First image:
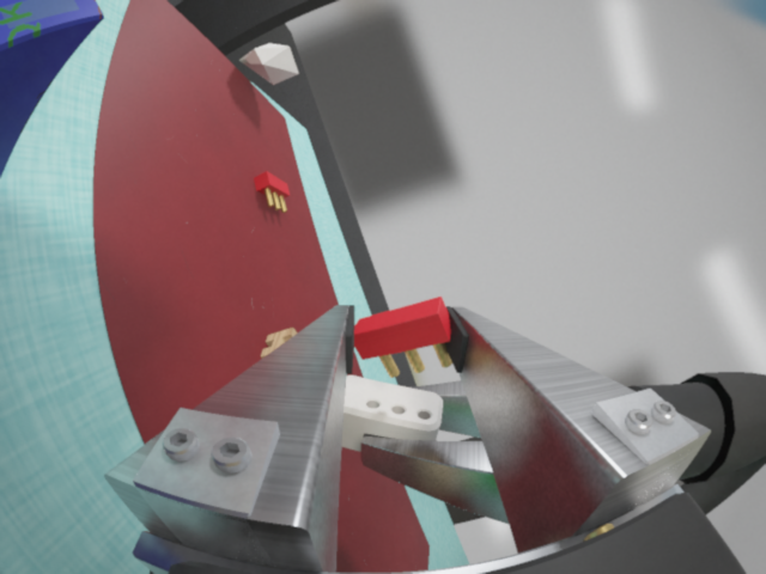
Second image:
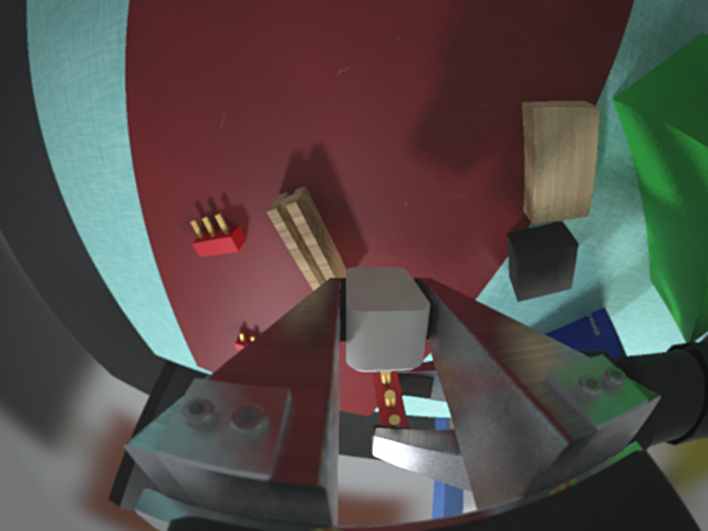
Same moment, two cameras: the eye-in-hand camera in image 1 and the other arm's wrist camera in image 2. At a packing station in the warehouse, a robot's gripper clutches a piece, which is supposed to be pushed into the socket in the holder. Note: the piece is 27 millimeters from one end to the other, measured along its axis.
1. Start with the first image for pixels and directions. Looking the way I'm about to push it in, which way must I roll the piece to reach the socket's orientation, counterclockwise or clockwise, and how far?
Counterclockwise, 3°.

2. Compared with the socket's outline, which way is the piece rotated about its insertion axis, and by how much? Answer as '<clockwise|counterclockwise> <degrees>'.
clockwise 3

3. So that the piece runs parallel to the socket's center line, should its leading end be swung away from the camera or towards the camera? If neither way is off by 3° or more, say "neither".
towards

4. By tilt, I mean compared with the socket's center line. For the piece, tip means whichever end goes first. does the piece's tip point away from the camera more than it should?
yes

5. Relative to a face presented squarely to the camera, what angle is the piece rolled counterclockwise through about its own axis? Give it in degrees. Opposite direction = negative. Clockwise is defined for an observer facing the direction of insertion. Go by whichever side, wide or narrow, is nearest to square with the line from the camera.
-25

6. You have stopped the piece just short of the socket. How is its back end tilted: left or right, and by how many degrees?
Left, 29°

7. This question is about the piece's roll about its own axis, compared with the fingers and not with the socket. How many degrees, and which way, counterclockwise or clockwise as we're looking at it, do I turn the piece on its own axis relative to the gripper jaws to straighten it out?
19 degrees counterclockwise

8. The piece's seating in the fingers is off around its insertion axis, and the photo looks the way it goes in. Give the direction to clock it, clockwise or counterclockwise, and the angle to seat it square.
counterclockwise, 19°

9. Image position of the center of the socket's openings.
[398, 408]

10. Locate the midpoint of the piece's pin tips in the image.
[419, 369]

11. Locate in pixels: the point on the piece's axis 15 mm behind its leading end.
[406, 341]

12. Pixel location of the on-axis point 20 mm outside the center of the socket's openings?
[404, 373]

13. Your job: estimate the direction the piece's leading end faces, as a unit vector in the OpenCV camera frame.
[0.41, 0.86, 0.31]

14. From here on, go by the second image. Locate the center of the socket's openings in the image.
[394, 345]

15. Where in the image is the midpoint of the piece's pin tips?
[389, 394]

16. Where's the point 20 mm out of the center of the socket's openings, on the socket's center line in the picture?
[391, 382]

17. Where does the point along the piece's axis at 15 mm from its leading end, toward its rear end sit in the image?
[390, 404]

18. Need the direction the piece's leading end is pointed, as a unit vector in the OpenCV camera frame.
[-0.14, -0.72, -0.69]

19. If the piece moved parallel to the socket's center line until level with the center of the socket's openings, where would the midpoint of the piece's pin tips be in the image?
[393, 353]

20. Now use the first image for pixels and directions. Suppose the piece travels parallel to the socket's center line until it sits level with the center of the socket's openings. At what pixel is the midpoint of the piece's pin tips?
[411, 410]

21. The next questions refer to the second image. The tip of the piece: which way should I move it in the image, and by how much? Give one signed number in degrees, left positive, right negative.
-4°
